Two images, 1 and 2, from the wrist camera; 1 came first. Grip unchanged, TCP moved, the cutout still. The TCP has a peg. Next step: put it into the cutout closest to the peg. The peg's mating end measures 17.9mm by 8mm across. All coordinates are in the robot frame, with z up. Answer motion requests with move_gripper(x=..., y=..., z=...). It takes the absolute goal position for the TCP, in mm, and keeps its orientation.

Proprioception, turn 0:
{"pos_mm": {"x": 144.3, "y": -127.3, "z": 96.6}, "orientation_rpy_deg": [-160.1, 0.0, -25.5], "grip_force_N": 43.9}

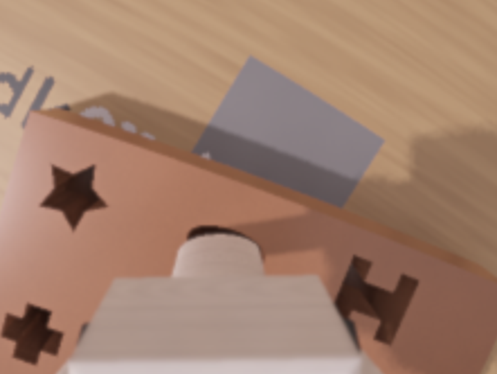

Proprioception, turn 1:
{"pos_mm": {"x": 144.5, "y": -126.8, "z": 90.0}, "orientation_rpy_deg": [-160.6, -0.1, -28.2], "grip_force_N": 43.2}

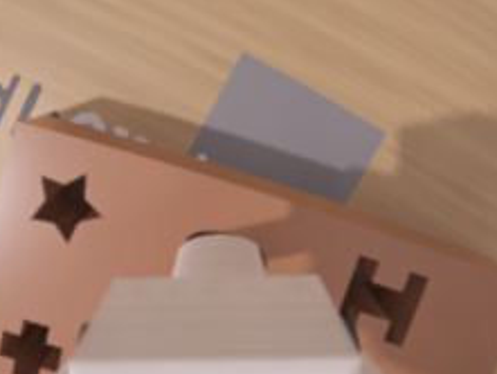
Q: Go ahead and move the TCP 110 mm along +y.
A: move_gripper(x=144.5, y=-16.8, z=90.0)
